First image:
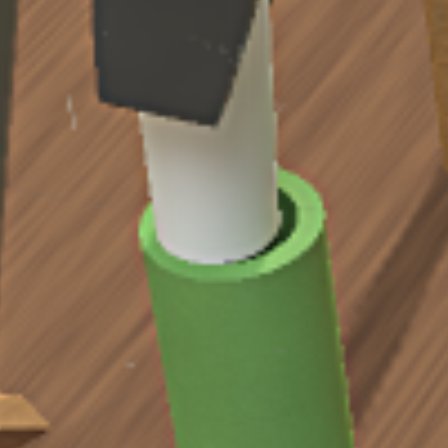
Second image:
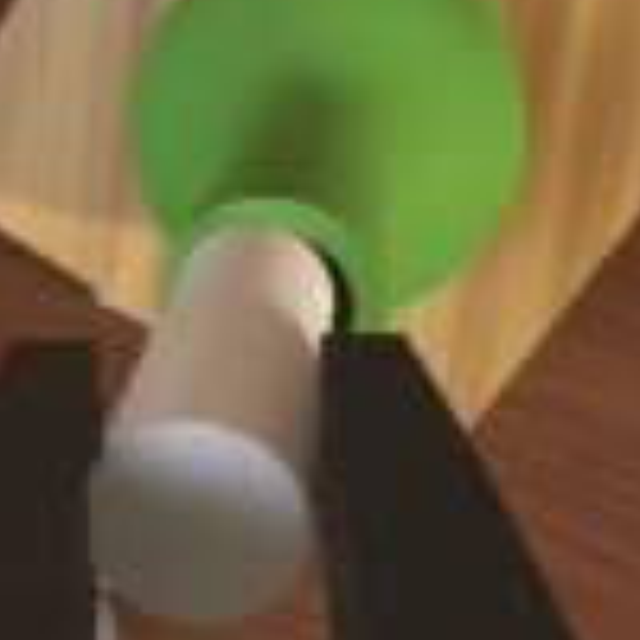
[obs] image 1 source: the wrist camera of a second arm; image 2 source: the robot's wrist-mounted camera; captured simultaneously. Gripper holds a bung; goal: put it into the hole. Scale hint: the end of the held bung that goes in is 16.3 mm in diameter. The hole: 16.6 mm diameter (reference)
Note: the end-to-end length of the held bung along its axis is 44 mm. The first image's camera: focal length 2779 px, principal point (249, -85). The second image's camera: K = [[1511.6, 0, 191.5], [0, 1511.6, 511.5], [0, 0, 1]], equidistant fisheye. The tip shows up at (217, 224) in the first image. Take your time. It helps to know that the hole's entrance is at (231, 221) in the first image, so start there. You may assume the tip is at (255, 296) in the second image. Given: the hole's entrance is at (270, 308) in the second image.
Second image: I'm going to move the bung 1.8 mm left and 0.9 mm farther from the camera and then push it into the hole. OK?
No. That move goes the wrong way. Tilt the bung's rear end 2° closer to the camera, pivoting on its tip. Move the bung 1.8 mm right and 0.9 mm farther from the camera. Then slide it straight in.
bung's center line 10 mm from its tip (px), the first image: (211, 159)
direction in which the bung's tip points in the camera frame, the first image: [0.07, 0.85, 0.52]
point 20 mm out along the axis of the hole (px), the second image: (246, 388)
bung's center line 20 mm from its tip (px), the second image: (231, 385)
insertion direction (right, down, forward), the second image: [0.15, -0.47, 0.87]
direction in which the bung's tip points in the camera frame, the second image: [0.14, -0.51, 0.85]
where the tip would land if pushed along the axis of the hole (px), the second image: (255, 294)
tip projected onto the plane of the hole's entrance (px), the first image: (218, 228)
